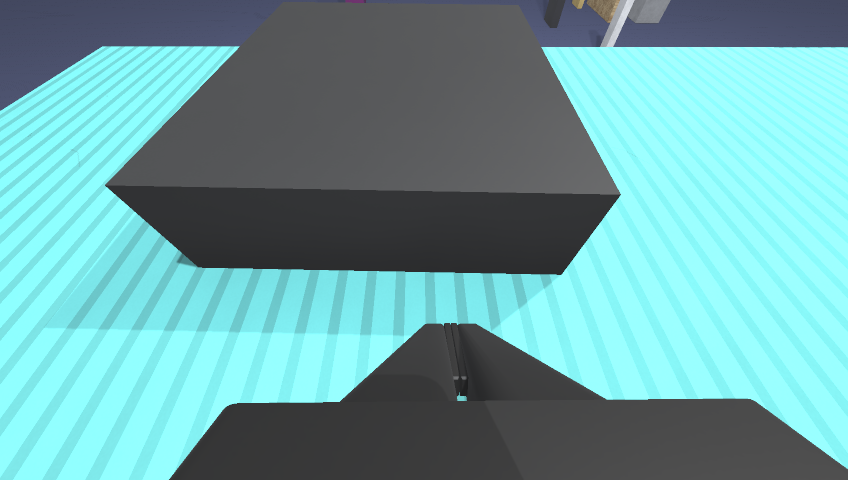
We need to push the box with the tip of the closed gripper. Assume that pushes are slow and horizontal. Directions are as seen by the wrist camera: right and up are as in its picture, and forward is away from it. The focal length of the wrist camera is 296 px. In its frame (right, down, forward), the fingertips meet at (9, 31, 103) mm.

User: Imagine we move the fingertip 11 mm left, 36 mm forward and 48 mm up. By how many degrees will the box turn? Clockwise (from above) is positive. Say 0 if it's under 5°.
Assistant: 0

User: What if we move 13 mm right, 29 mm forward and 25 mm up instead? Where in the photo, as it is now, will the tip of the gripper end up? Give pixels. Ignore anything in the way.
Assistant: (473, 253)

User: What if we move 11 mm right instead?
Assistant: (481, 330)
